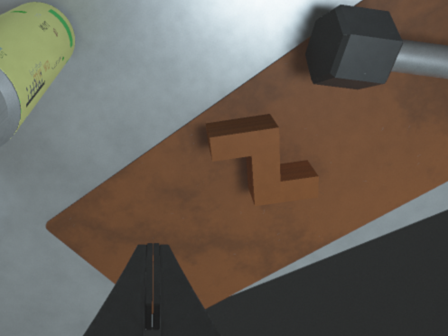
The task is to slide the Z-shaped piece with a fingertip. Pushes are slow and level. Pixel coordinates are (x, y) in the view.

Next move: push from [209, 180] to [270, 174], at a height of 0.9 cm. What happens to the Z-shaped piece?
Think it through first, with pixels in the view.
In the view, it goes mostly right.
The center of mass is at [262, 160].
The push's line passes below the center of mass.
Pushing right, below the center of mass, turns it counterclockwise.
Answer: It slides, and turns counterclockwise by about 30° (seen from above).
